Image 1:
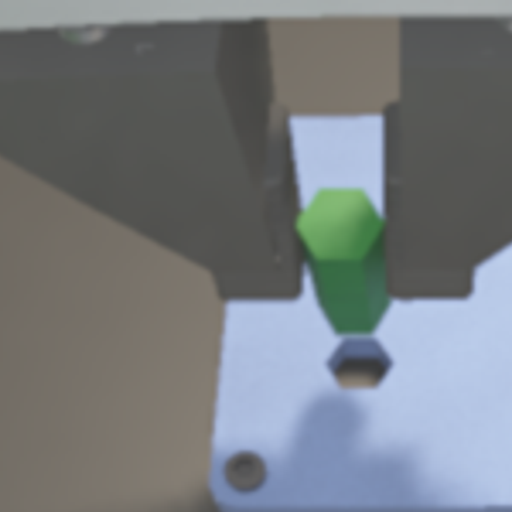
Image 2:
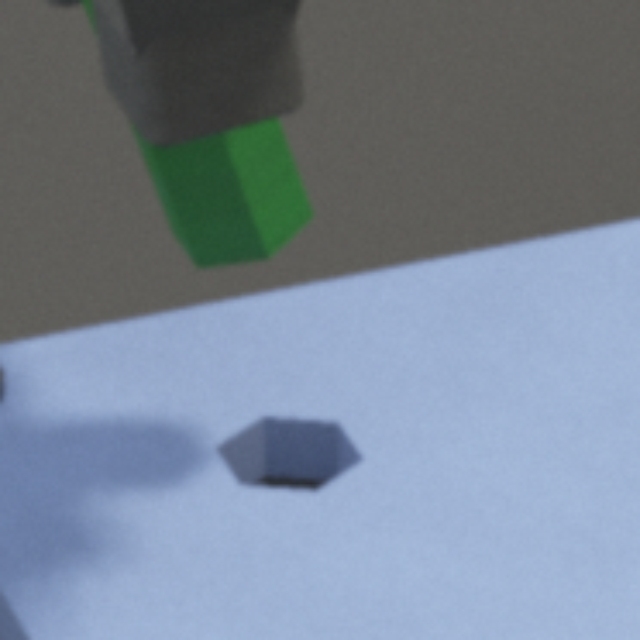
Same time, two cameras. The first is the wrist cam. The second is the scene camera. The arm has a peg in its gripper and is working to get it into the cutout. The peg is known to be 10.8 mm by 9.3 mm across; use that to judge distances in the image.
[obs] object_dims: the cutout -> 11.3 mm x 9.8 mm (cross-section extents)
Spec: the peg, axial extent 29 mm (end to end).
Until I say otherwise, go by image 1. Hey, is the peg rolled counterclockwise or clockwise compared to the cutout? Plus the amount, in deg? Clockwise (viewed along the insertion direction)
0 deg
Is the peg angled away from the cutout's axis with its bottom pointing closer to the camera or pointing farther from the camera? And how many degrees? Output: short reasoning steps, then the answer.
If it were straight, the peg would be seen about 36° from end-on
It's seen about 20° from end-on
Its top leans 36 - 20 = 16° closer to the camera, so its bottom points farther from the camera
Final answer: Farther, 16 deg
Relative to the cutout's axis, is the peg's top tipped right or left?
Left
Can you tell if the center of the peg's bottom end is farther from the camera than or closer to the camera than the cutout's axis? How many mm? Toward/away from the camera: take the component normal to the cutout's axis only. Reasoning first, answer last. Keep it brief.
Image 1: bottom at (354, 304), cutout at (359, 363)
Image 2: bottom at (243, 225), cutout at (289, 453)
Let g be the gap along the axis, d the offset away from image 1's camera, and s the offset to the right in image 1
s ≈ -0.1 mm
In image 1 it looks 8.5 mm out along the axis: 0.54 g + 0.84 d = 8.5
In image 2 it looks 16.5 mm out along the axis: 0.84 g + 0.22 d - 0.49 s = 16.5
Solving: g = 20.4 mm, d = -3.0 mm
Final answer: Closer, 3.0 mm
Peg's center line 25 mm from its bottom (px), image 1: (342, 236)
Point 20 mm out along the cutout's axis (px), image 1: (354, 289)
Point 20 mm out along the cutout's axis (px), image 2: (281, 220)
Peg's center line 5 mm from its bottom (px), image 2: (223, 170)
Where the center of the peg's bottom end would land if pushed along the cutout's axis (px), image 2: (253, 462)
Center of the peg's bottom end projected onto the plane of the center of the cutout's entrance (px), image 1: (360, 379)
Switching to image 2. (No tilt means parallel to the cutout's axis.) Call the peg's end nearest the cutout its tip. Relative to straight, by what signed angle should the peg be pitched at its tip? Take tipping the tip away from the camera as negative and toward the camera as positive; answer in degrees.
+5°
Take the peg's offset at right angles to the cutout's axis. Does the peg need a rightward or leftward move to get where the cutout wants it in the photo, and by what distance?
Rightward, 2.7 mm
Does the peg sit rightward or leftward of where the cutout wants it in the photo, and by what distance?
Leftward, 2.7 mm
